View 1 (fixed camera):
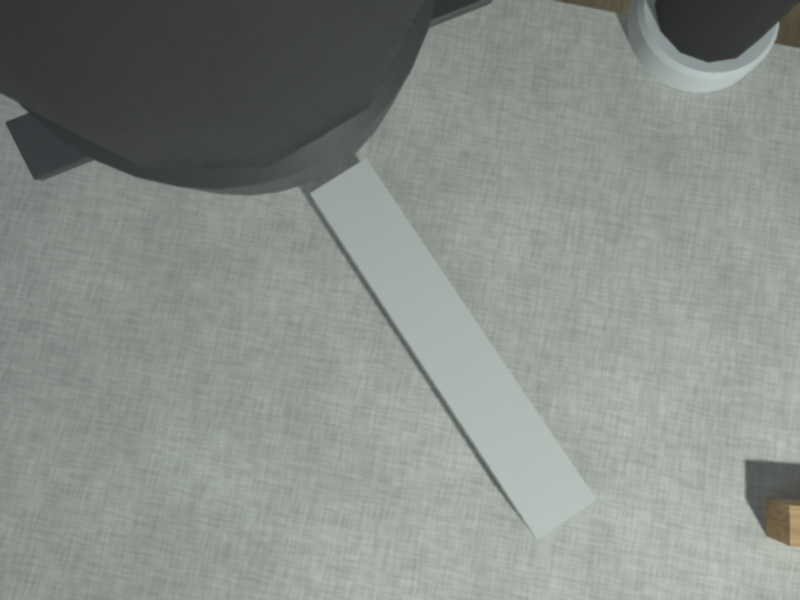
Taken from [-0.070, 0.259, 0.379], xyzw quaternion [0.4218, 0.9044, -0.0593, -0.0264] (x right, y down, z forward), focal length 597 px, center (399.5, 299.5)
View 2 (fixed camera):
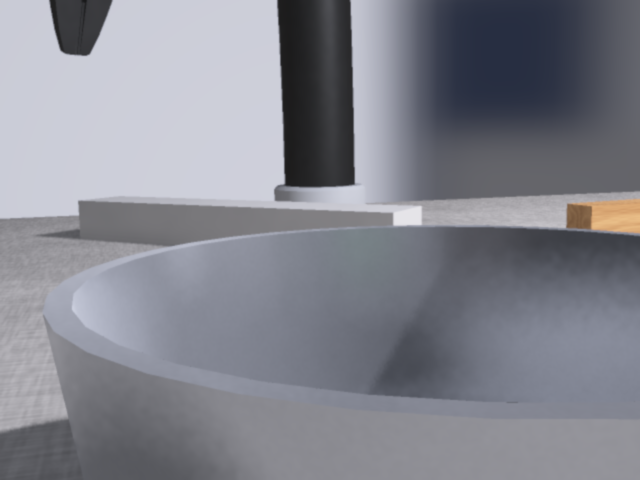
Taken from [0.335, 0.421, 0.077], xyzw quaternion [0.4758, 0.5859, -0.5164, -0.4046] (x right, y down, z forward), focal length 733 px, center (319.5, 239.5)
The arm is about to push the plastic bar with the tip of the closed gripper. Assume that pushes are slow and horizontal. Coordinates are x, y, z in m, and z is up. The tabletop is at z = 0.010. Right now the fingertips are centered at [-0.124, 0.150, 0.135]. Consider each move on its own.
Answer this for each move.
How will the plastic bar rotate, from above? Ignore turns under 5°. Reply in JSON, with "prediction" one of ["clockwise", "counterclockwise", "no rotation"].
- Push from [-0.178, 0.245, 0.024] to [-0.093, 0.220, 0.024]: {"prediction": "counterclockwise"}
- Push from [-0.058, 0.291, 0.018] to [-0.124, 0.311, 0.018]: {"prediction": "counterclockwise"}
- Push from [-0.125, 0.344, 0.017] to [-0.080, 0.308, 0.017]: {"prediction": "clockwise"}
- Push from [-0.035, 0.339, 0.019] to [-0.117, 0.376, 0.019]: {"prediction": "counterclockwise"}
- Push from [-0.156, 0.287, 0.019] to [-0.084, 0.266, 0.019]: {"prediction": "clockwise"}
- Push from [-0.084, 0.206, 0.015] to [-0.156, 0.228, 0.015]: {"prediction": "clockwise"}
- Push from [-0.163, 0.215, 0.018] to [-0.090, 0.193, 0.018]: {"prediction": "counterclockwise"}
